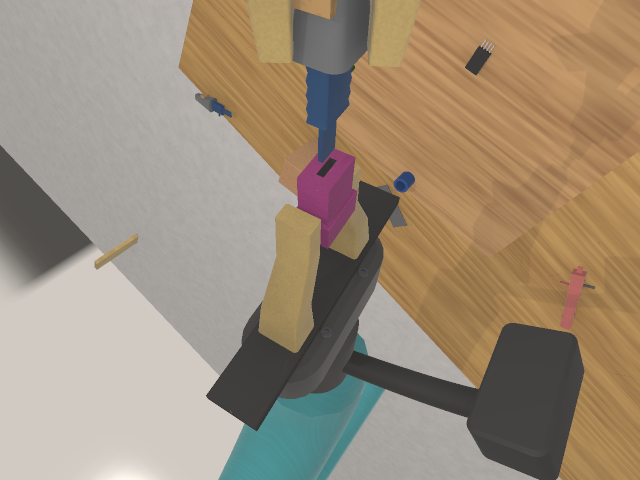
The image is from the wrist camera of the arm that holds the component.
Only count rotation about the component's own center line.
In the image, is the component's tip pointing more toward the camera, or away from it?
away
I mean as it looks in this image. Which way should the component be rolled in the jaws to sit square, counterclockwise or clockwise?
counterclockwise
